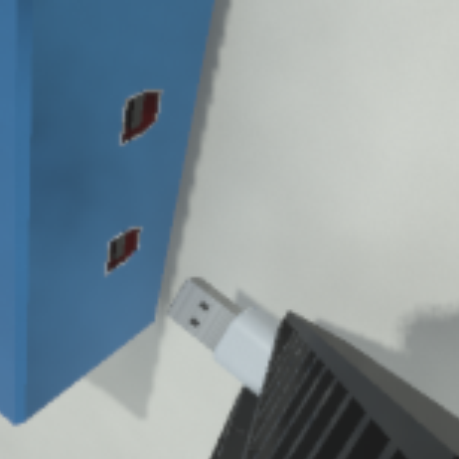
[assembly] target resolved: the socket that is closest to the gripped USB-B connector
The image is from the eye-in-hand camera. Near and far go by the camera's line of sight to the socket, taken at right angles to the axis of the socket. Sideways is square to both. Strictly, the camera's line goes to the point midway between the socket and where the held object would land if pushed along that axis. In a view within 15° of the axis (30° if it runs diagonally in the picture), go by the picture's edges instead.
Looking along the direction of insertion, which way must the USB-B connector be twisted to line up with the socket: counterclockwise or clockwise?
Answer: counterclockwise

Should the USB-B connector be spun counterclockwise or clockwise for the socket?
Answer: Counterclockwise

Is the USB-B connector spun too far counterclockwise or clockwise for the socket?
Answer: Clockwise
